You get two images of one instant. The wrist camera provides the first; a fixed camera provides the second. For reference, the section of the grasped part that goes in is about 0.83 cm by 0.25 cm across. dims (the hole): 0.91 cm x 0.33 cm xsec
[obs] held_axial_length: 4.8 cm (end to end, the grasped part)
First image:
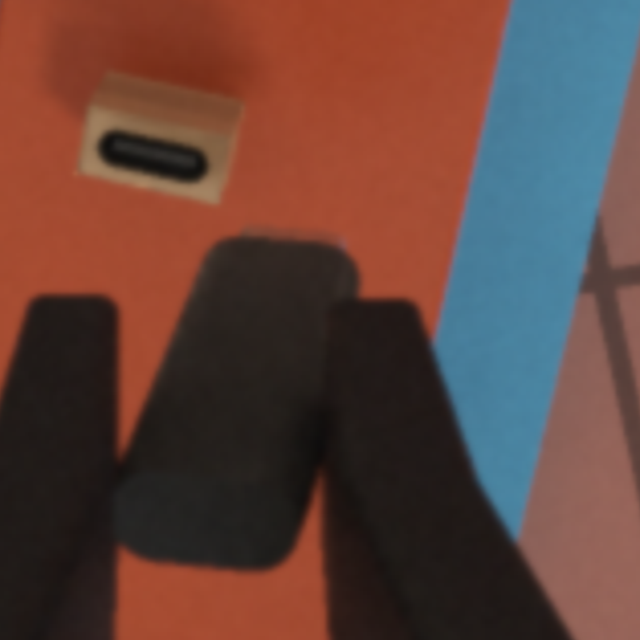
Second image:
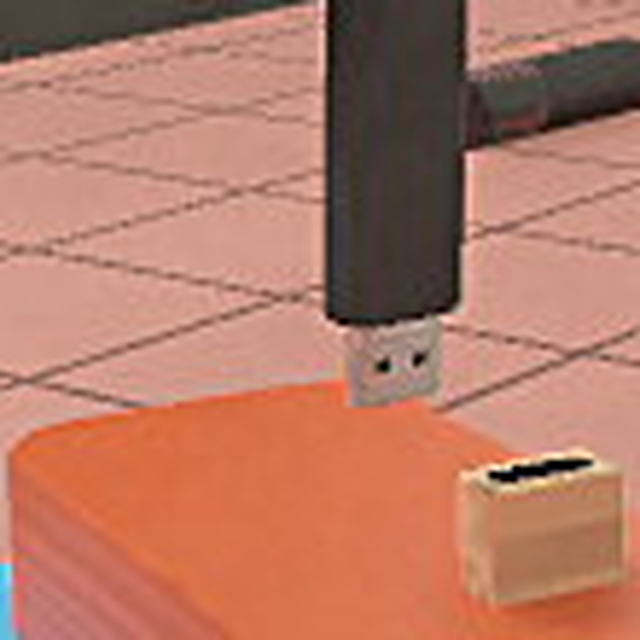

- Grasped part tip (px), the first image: (291, 243)
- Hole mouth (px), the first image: (152, 156)
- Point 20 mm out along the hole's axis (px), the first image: (109, 252)
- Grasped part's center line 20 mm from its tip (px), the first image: (260, 341)
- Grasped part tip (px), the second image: (391, 400)
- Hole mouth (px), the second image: (540, 469)
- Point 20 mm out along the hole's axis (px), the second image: (537, 218)
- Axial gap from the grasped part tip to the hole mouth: 0.007 m
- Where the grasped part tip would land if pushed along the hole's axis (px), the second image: (392, 489)
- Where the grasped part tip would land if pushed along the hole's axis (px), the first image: (300, 209)
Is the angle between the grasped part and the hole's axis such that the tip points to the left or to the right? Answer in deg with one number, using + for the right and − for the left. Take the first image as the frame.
1
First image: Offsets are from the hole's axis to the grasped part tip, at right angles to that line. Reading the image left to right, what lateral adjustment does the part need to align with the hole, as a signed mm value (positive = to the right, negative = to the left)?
-12 mm
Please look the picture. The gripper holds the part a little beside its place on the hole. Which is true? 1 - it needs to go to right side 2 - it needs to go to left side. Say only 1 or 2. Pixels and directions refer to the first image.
2
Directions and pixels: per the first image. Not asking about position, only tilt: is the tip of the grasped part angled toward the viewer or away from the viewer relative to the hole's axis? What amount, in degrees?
2° away
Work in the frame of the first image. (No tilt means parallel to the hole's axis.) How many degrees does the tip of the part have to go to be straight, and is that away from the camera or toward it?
2°, toward the camera
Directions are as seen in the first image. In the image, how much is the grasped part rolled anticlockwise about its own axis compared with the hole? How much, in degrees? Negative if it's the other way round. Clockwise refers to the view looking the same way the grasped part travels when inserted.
9
